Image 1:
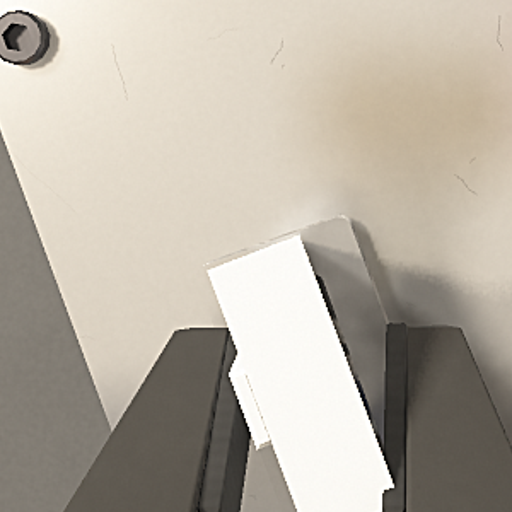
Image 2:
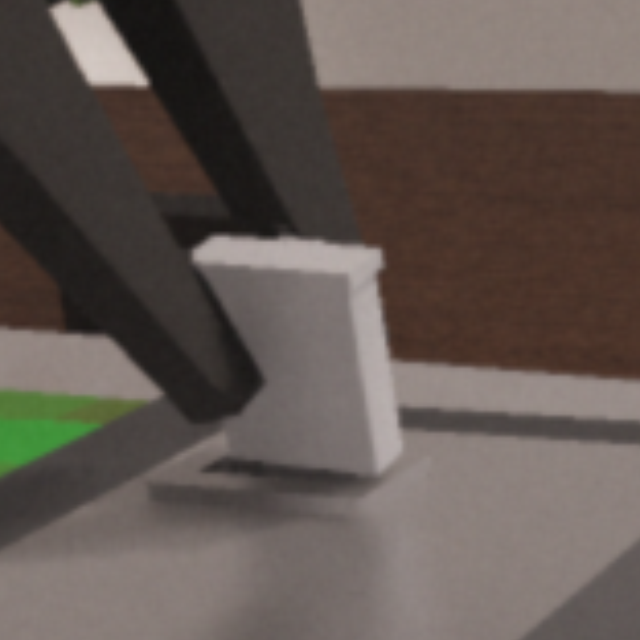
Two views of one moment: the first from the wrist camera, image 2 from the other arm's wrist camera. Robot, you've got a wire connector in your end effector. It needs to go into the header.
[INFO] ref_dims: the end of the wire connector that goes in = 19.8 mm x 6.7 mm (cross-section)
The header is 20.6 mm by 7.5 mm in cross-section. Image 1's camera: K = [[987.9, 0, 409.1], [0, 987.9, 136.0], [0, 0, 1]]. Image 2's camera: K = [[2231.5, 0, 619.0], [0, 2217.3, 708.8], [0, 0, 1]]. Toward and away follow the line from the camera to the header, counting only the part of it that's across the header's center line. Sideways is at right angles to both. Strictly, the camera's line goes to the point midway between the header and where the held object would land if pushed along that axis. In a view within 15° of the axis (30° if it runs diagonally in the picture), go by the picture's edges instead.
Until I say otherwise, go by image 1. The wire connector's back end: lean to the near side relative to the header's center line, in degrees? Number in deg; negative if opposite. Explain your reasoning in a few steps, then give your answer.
If it were straight, the wire connector would be seen about 15° from end-on
It's seen about 7° from end-on
Its back end leans 15 - 7 = 8° to the near side, so its leading end points to the far side
=> +8
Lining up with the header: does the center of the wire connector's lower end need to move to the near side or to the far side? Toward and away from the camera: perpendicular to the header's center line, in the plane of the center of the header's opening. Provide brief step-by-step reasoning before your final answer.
Image 1: leading end at [303, 343], header at [319, 379]
Image 2: leading end at [316, 455], header at [286, 467]
Let g be the gap along the axis, d the offset away from image 1's camera, and s the offset to the right in image 1
s ≈ -3.0 mm
In image 1 it looks -2.7 mm out along the axis: 0.28 g + 0.96 d + 0.05 s = -2.7
In image 2 it looks 0.9 mm out along the axis: 0.95 g + 0.29 d - 0.06 s = 0.9
Solving: g = 1.7 mm, d = -3.2 mm
=> far side
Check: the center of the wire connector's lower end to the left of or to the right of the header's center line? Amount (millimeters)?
left, 3.0 mm
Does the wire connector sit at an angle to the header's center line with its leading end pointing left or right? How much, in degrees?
left, 4 degrees
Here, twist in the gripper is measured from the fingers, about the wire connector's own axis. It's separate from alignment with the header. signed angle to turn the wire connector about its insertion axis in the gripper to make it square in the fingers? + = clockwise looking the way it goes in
+20°
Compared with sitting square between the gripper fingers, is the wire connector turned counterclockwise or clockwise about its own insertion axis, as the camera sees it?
Counterclockwise
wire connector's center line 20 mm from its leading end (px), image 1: [304, 376]
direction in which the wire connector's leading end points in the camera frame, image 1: [-0.11, 0.07, 0.99]
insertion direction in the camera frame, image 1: [0.01, -0.02, 1.00]
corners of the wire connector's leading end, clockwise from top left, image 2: [228, 459], [257, 434], [405, 451], [377, 477]
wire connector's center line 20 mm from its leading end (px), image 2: [287, 295]
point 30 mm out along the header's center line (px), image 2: [250, 212]
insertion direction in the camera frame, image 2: [0.07, 0.91, 0.41]
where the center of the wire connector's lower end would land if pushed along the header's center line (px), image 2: [318, 469]
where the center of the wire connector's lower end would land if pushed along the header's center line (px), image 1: [305, 339]
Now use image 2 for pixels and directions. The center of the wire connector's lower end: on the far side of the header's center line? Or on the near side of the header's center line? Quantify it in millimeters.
near side, 2.4 mm
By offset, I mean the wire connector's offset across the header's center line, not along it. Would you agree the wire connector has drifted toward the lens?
Yes
